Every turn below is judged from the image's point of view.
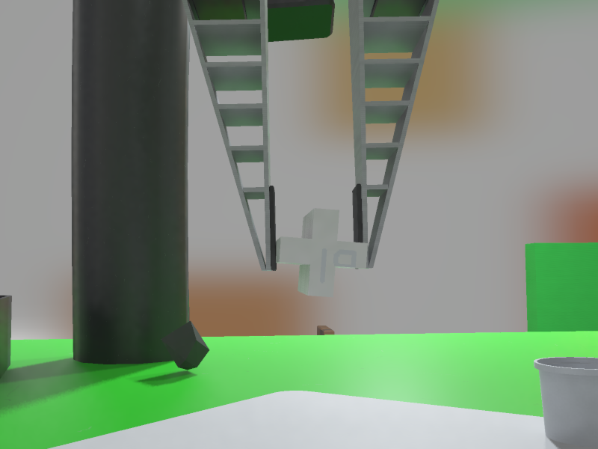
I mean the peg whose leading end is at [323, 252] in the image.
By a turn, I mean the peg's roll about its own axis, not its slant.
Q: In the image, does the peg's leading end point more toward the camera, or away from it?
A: Toward
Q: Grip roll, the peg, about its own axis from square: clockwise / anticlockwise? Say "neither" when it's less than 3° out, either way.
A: Clockwise
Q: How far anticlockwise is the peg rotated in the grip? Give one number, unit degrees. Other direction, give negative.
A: -6
